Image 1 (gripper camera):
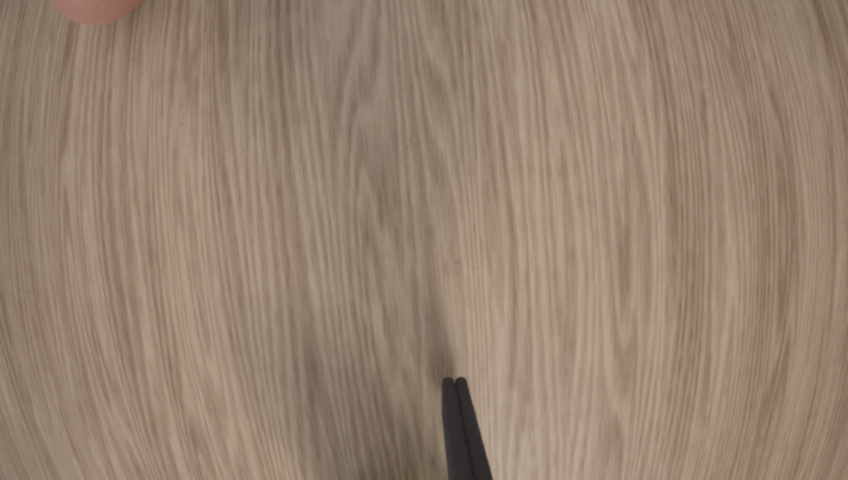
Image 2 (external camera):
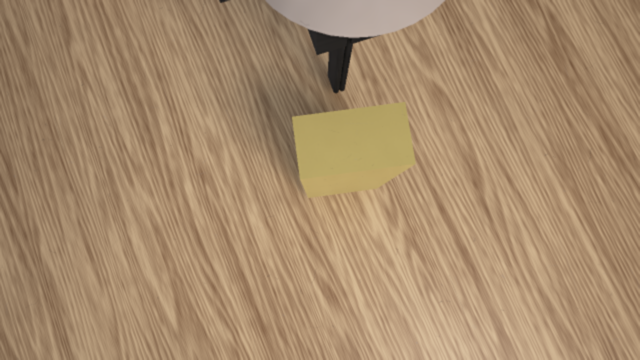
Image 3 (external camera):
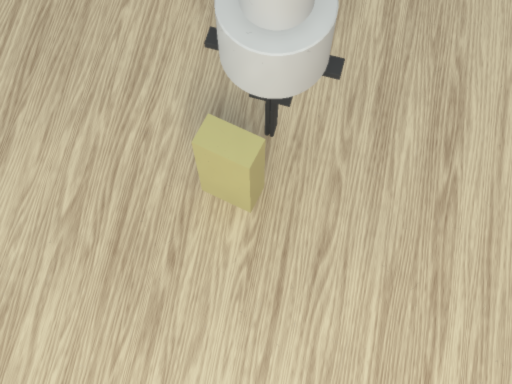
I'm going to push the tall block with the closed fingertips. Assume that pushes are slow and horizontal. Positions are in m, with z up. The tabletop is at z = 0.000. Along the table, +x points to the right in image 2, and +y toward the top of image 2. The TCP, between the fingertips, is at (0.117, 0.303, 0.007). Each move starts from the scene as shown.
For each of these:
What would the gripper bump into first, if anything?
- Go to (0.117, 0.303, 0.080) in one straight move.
Nothing
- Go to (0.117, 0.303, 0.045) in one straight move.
Nothing
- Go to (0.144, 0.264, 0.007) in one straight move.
The tall block
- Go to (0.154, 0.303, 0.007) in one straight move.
Nothing
